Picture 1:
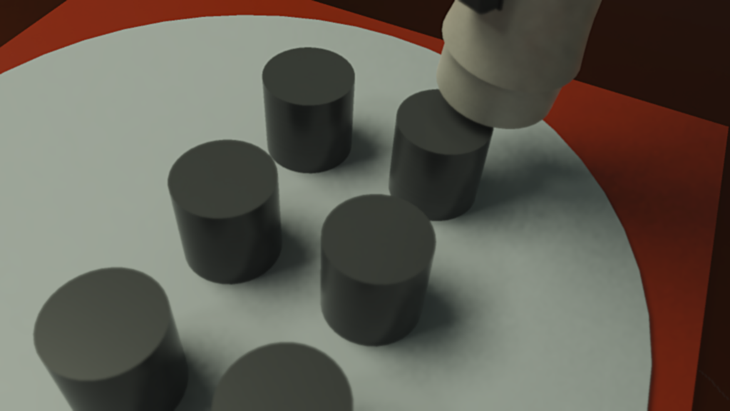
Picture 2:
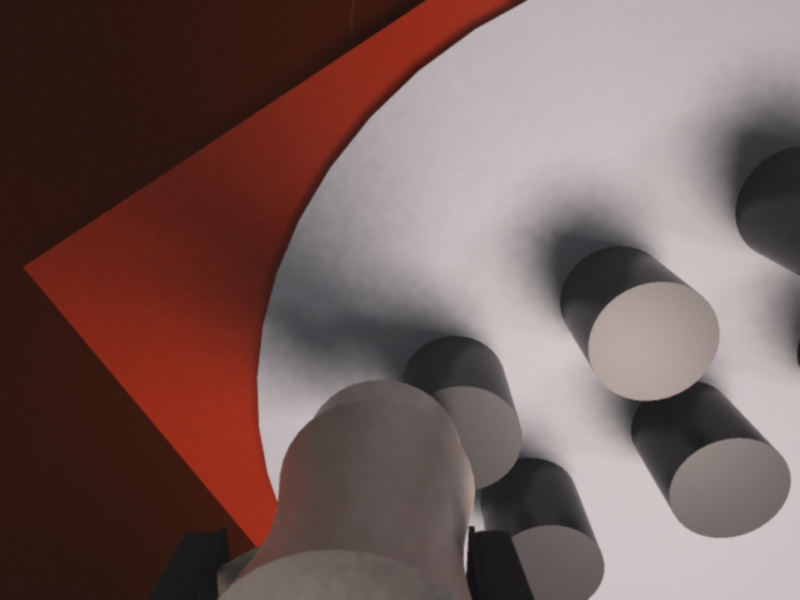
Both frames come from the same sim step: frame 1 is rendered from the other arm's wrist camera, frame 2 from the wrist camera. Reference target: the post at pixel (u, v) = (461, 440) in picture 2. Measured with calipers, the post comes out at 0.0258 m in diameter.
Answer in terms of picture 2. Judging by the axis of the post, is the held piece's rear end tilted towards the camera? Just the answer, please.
Yes
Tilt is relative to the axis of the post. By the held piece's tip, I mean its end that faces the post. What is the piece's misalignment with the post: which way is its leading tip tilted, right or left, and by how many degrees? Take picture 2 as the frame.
Right, 1.8 degrees
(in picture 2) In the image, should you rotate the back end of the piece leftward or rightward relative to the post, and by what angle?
Rightward, 1.8°
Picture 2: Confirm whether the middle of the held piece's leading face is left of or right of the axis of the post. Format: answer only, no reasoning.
Left
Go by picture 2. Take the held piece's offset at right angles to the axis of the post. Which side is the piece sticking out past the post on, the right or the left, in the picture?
left
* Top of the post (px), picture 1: (445, 120)
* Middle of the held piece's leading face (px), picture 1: (494, 85)
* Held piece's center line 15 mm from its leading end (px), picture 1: (512, 41)
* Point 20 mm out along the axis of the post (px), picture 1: (456, 57)
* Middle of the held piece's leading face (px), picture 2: (382, 453)
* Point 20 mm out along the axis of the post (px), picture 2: (469, 501)
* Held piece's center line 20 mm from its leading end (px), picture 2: (373, 506)
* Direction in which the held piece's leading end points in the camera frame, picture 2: [0.05, -0.22, 0.97]
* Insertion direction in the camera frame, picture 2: [0.02, -0.33, 0.94]
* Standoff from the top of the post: 4.7 mm
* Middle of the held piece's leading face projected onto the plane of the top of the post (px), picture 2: (383, 440)
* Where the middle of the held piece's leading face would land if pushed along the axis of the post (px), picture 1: (491, 99)
